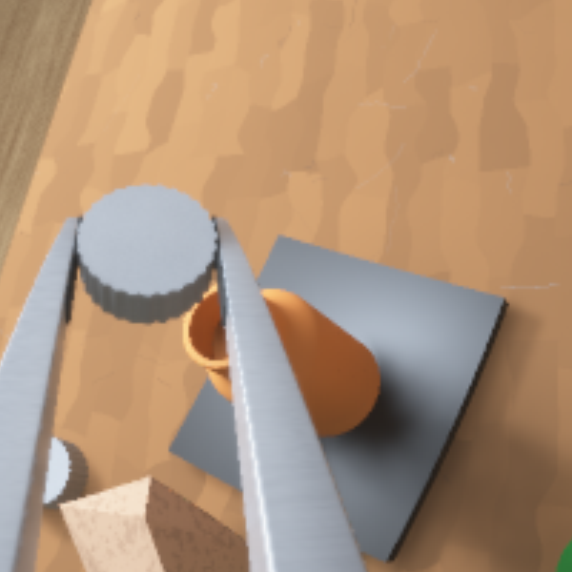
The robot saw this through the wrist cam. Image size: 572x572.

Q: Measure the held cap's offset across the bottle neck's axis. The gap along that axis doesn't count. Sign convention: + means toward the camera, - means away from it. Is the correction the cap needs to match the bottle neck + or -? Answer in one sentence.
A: The correction is +.

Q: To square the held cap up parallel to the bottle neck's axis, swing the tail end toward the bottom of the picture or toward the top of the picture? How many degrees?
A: Down, 27.8°

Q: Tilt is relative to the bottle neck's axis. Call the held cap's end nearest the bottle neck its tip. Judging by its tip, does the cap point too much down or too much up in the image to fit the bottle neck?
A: down

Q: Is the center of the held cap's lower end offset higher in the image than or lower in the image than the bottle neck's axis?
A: Higher

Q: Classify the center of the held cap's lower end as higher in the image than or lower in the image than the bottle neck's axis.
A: Higher

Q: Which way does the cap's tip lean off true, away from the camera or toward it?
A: Away

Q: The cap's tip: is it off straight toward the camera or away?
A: Away, by 20.9°.

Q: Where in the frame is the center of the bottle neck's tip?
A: (222, 324)

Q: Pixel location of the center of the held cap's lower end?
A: (146, 267)

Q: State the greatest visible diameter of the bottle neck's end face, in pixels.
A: 89 px

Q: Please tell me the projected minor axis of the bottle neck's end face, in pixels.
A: 74 px

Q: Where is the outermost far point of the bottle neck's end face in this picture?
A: (191, 305)

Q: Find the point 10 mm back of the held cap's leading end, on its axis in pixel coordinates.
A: (146, 243)

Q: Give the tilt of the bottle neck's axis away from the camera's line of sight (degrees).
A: 33.9°

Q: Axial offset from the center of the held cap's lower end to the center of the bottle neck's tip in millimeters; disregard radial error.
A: 38 mm

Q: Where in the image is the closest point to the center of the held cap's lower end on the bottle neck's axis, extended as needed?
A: (146, 277)

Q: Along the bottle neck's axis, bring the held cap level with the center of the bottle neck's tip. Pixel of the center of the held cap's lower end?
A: (222, 315)
